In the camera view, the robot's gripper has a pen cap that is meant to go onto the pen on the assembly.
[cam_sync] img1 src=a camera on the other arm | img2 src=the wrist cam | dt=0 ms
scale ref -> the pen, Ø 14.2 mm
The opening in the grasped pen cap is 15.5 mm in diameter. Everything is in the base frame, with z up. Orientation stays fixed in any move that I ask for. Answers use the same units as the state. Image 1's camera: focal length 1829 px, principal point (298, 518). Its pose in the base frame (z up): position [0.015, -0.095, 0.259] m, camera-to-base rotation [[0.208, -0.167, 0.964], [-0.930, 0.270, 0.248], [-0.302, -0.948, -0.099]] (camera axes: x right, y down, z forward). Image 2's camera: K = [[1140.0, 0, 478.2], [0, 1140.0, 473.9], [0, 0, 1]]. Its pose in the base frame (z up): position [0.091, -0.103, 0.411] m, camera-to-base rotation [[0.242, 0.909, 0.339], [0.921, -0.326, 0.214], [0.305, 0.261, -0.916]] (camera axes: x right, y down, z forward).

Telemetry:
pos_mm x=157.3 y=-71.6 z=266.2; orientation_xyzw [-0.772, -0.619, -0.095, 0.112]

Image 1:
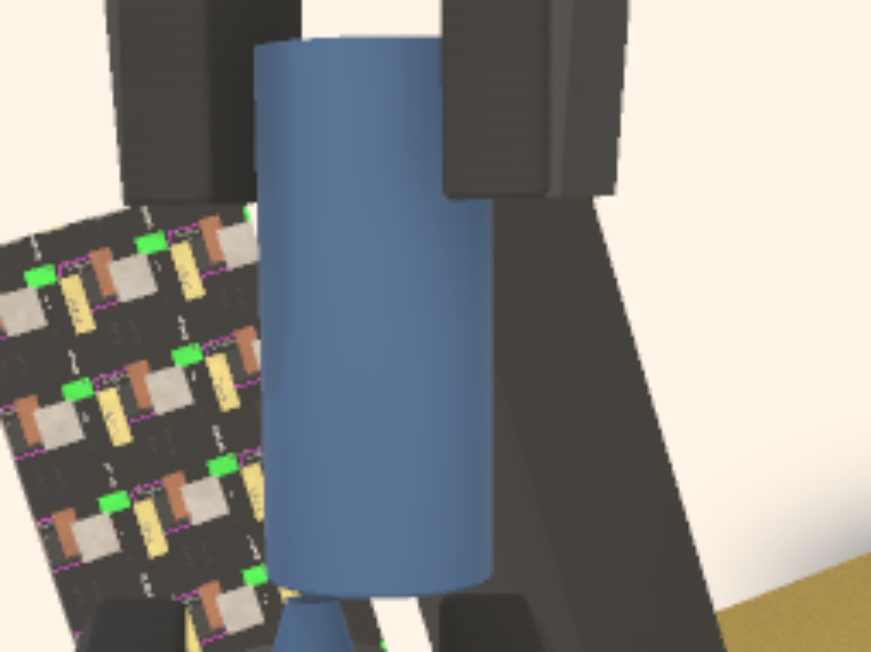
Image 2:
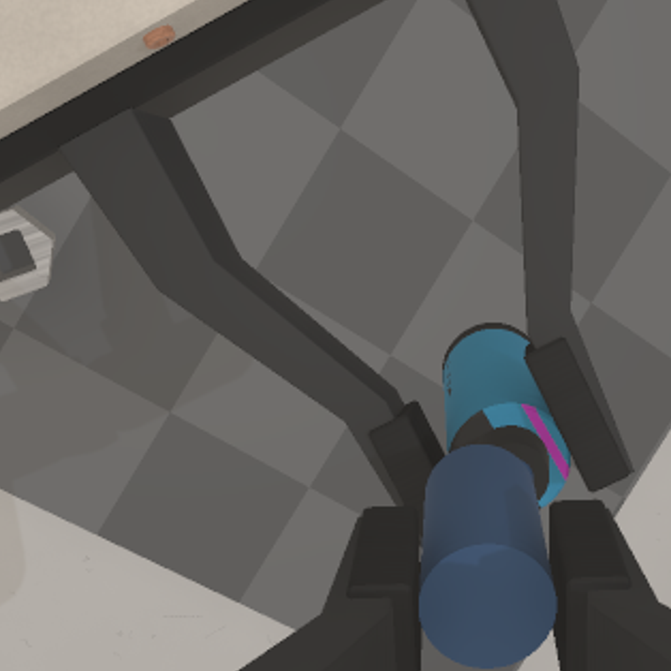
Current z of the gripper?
266.2 mm
